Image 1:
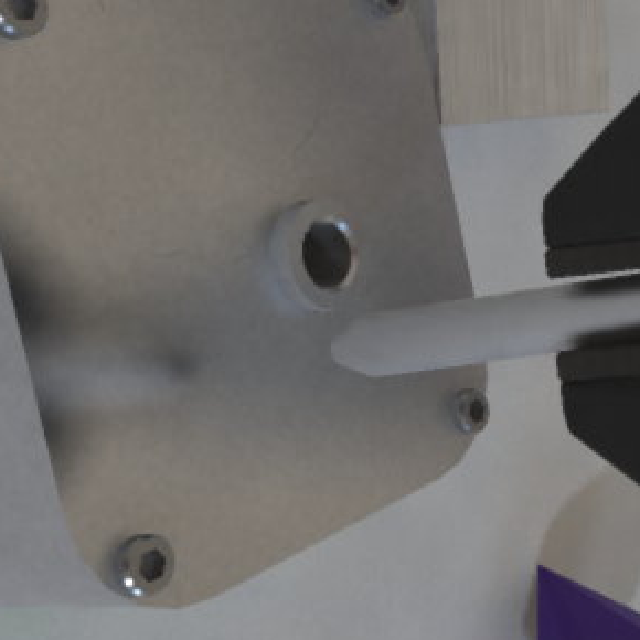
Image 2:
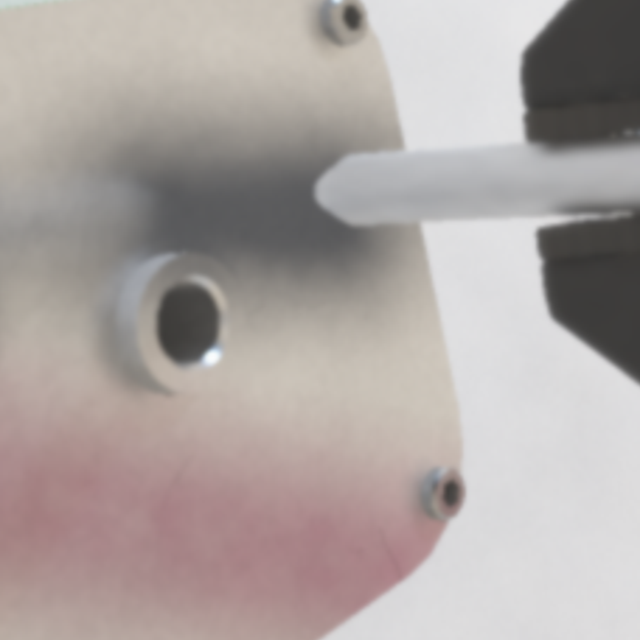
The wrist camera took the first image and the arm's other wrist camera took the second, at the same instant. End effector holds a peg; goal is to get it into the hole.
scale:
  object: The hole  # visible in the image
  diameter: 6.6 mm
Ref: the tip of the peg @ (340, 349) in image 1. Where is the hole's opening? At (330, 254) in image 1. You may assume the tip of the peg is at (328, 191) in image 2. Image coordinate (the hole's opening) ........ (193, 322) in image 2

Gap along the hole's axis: 7.7 mm
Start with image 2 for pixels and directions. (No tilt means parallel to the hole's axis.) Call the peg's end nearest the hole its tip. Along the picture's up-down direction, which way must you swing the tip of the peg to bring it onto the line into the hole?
Downward
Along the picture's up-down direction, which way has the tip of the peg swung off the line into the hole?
Upward
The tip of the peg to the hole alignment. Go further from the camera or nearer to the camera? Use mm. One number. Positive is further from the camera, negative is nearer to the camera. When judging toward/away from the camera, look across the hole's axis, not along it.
-7.5
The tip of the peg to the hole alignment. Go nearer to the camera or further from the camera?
Nearer
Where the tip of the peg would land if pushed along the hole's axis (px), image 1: (277, 355)
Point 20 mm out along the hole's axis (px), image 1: (496, 231)
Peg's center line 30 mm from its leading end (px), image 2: (617, 174)
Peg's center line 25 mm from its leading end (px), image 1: (590, 314)
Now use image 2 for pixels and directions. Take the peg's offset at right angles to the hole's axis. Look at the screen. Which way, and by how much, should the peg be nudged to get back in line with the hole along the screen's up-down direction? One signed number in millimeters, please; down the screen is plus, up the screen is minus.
+9.5 mm
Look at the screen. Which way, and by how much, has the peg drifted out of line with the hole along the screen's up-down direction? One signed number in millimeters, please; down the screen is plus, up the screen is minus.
-9.5 mm
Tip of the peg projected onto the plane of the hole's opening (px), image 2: (257, 199)
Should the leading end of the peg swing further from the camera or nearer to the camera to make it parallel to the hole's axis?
Nearer
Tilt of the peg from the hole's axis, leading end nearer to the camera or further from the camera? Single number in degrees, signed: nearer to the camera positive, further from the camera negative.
-6.9
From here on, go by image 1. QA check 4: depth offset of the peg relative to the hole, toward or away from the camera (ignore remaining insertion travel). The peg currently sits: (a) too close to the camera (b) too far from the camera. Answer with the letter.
a
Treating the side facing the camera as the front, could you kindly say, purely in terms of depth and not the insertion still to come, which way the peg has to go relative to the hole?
Toward the back
